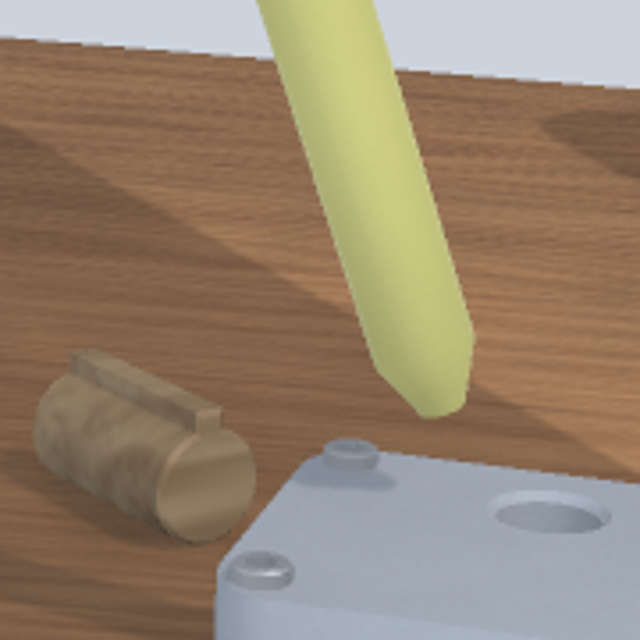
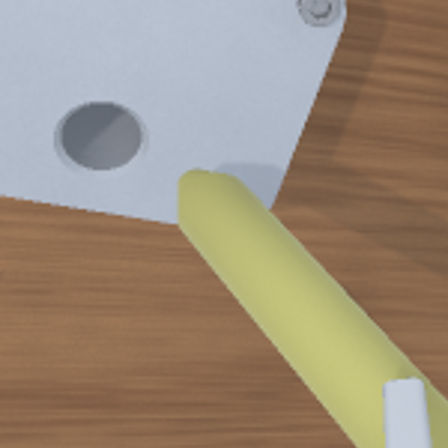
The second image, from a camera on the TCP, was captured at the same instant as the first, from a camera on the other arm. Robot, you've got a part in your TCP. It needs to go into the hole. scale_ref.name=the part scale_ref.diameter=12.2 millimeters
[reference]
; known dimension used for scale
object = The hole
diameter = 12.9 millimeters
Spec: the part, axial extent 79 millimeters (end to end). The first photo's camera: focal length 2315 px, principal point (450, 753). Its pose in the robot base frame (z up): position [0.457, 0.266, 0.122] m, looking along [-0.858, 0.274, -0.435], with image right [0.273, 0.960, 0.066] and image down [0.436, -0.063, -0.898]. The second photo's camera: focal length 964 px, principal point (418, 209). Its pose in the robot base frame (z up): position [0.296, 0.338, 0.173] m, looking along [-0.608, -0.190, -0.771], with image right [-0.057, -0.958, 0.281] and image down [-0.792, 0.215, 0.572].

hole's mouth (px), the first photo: (549, 511)
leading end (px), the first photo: (442, 408)
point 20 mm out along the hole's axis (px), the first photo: (564, 348)
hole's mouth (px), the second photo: (102, 141)
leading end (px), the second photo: (192, 183)
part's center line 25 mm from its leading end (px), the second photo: (269, 272)
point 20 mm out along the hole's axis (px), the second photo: (105, 210)
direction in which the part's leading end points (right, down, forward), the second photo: [-0.59, -0.53, 0.60]
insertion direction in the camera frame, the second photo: [-0.28, -0.57, 0.77]
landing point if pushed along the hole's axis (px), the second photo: (185, 145)
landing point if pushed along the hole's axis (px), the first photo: (436, 503)

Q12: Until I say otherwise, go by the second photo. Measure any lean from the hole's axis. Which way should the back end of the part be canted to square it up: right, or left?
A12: It should be canted left.

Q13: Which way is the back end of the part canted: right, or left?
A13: It's canted right.

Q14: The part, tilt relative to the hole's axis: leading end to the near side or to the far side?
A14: near side

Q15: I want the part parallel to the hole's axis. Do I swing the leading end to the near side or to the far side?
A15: far side

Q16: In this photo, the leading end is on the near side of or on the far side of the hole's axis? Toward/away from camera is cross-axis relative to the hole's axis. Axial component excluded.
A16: far side

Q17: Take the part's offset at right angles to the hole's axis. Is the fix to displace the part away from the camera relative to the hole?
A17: No

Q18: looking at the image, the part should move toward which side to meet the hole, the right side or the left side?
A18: the left side

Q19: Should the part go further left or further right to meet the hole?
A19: left
